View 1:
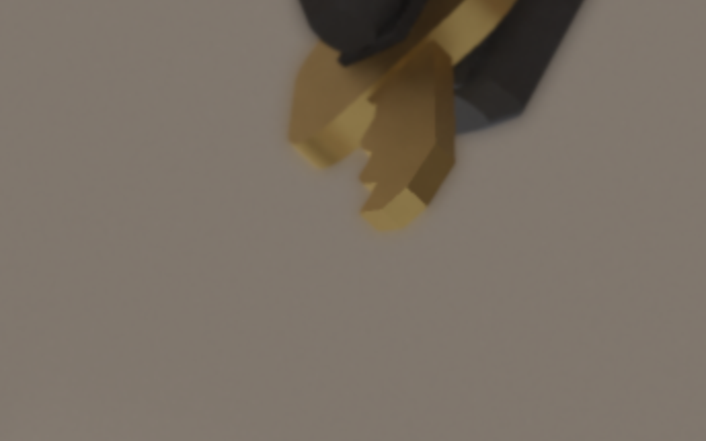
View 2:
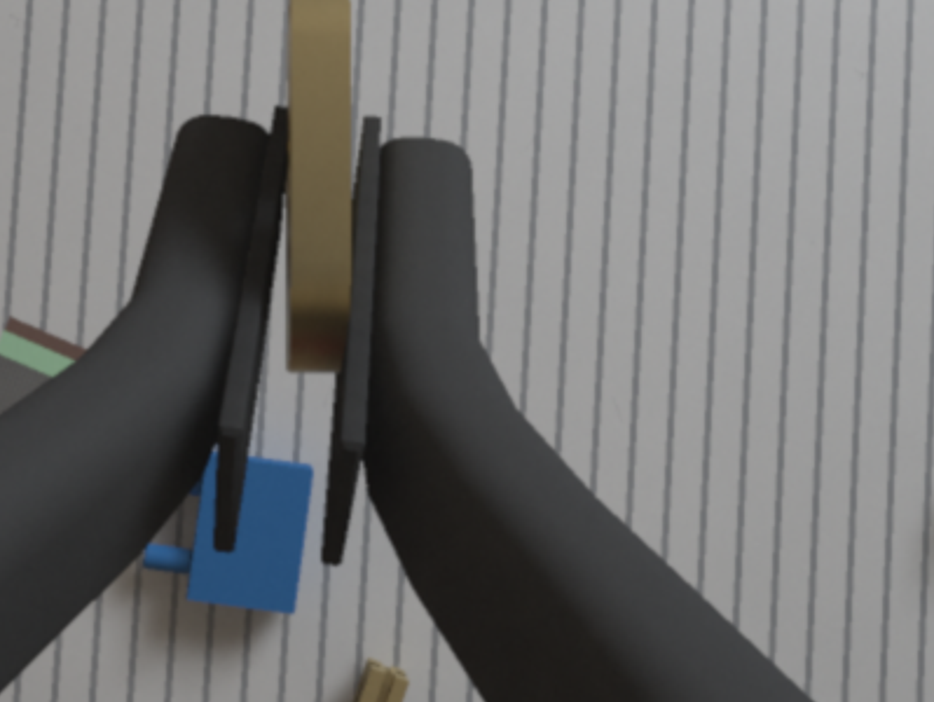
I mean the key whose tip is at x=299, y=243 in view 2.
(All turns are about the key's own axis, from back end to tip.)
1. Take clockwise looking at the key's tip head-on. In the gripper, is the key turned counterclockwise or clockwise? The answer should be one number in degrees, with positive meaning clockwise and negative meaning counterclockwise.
6

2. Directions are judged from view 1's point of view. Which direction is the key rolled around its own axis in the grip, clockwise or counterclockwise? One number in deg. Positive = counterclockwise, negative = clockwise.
-6

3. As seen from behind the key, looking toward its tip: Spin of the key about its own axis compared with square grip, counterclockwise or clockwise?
counterclockwise
